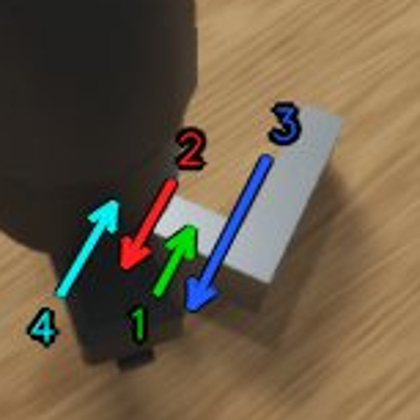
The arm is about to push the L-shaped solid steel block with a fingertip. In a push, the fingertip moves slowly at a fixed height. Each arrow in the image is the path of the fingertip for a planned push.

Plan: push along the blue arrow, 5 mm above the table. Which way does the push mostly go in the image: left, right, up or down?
down

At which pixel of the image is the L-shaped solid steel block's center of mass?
[234, 218]

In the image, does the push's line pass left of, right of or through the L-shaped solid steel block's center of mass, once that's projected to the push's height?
Through it

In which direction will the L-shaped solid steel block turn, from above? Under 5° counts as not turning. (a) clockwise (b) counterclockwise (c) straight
c
